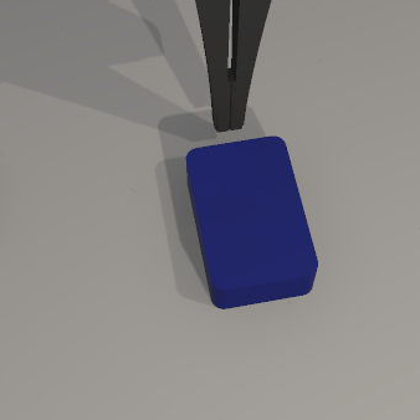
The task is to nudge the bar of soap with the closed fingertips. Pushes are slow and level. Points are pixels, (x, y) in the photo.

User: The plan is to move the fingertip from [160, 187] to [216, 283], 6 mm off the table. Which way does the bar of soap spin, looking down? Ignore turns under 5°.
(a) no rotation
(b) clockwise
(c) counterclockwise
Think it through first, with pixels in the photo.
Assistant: In the photo, it goes mostly down.
The center of mass is at [249, 220]. Projected to the push's height, it's at [248, 226].
The push's line passes left of the center of mass.
Pushing down, left of the center of mass, turns it counterclockwise.
Answer: c
